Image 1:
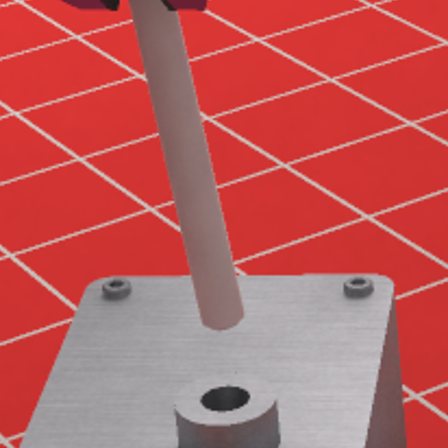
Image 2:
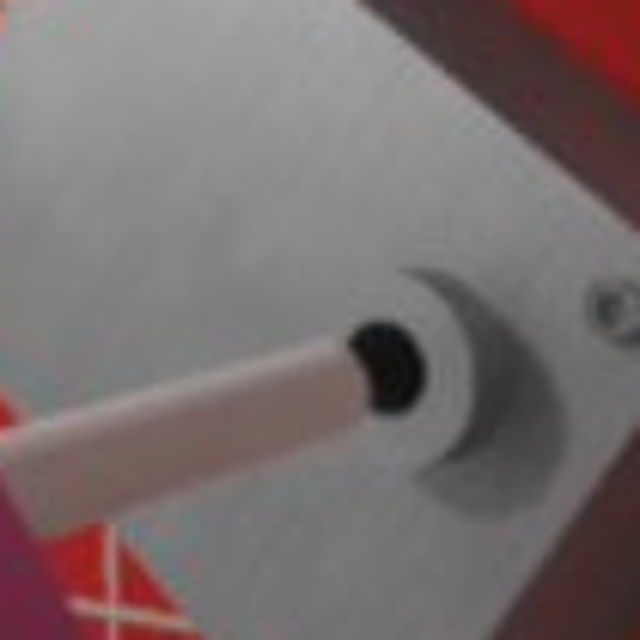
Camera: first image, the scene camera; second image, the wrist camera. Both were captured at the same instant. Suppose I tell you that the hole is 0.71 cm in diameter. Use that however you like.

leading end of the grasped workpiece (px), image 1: x=224, y=322
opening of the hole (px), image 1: x=225, y=398
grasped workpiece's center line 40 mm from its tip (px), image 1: x=165, y=60
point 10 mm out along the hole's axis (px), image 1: x=218, y=335
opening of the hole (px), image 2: x=384, y=368
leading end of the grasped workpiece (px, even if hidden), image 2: x=337, y=386
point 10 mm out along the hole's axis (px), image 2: x=323, y=374
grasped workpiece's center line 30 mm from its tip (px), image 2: x=86, y=465
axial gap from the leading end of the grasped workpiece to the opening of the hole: 13 mm
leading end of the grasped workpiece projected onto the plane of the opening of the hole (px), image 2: x=418, y=376
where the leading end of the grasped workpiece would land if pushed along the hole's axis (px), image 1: x=232, y=407
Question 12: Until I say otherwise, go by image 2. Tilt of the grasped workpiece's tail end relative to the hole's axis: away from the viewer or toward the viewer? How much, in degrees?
away, 3.7°
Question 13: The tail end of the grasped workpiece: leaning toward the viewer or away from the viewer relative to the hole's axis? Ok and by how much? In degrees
away, 3.7°
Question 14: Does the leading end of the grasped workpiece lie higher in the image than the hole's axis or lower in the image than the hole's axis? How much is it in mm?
lower, 1 mm
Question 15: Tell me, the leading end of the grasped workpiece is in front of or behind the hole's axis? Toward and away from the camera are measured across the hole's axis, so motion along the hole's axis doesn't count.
in front
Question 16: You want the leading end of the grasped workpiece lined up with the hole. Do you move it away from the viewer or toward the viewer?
away
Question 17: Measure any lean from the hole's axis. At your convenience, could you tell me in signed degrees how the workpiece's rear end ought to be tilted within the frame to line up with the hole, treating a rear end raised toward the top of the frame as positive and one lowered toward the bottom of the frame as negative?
+5.2°
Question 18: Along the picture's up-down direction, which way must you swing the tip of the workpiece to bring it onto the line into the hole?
Downward
